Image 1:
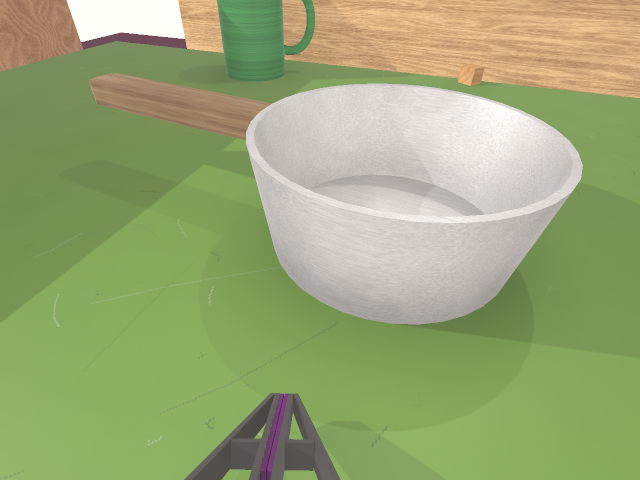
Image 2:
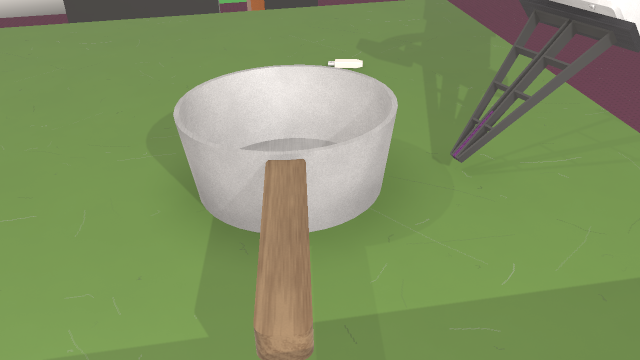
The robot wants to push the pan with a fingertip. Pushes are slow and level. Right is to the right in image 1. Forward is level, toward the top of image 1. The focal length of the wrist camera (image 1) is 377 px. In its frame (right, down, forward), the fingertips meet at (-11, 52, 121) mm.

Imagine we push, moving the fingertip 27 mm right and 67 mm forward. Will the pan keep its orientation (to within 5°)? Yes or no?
Yes
